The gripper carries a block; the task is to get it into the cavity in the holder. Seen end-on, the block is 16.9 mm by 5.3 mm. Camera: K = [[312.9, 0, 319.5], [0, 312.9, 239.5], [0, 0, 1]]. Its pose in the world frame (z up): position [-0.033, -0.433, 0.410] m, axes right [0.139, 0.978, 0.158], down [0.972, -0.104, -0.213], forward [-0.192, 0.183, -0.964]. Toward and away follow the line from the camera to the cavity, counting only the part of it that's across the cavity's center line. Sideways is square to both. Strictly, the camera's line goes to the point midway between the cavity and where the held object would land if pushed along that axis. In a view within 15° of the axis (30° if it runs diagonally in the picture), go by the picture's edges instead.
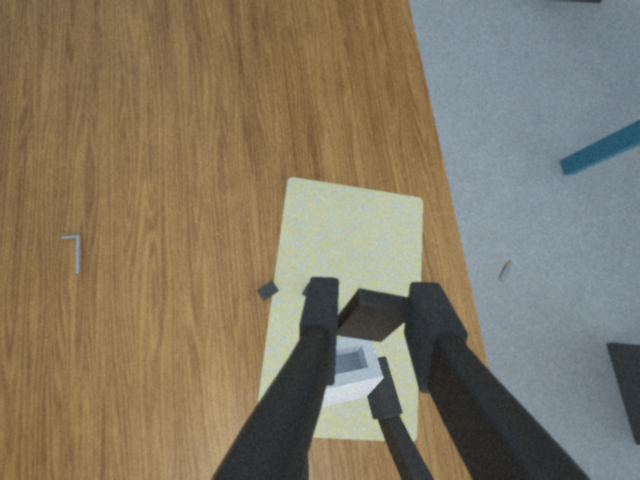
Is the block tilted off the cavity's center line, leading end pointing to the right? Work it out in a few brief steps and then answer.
Leading end at (356, 332)
20 mm back along its center line: (381, 306)
If it were straight, that would be at (368, 306)
The difference has a component of 11.7 px to the right
At about 3.49 px/mm, that's 11.7 / 3.49 = 3.4 mm
Its rear end leans asin(3.4 / 20) = 10° that way, so its leading end points to the left
=> no
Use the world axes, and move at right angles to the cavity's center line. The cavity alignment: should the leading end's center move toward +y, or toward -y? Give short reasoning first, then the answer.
Move to the right ≈ -1.3 mm, along [0.55, 0.79, 0.27]
Move further from the camera ≈ -1.7 mm, along [-0.71, 0.61, -0.34]
y: -1.3 × 0.79 + -1.7 × 0.61 = -2.1 mm
=> -y
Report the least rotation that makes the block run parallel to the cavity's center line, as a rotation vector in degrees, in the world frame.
[10, -1, 5]
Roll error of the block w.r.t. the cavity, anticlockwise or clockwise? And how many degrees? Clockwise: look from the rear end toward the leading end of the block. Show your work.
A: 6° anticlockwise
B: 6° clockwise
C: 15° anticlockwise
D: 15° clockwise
Across its leading end, its midline runs from (335, 328) to (378, 335)
Matched to the cavity, that would run from (335, 334) to (377, 329)
So it's rolled about 15° clockwise
=> D
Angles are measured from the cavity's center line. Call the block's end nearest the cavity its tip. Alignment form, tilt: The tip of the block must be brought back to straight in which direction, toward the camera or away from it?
The tip must be brought back 6° away from the camera.
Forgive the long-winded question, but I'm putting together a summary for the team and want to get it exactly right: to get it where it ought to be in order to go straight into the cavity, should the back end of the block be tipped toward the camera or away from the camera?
Toward
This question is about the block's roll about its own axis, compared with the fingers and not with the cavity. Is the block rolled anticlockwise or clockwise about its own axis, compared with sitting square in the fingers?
anticlockwise
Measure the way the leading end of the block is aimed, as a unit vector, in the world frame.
[0.40, -0.19, -0.89]
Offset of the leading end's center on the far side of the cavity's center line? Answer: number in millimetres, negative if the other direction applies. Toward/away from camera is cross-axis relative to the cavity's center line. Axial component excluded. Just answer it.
1.7
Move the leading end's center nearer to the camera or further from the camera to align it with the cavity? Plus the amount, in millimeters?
1.7 mm nearer
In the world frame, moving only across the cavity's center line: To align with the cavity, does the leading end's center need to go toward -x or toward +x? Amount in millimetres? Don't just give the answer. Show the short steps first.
Move to the right ≈ -1.3 mm, along [0.55, 0.79, 0.27]
Move further from the camera ≈ -1.7 mm, along [-0.71, 0.61, -0.34]
x: -1.3 × 0.55 + -1.7 × -0.71 = 0.5 mm
=> 0.5 mm +x
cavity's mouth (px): (340, 360)
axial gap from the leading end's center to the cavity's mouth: 28.7 mm
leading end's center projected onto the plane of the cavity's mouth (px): (344, 358)
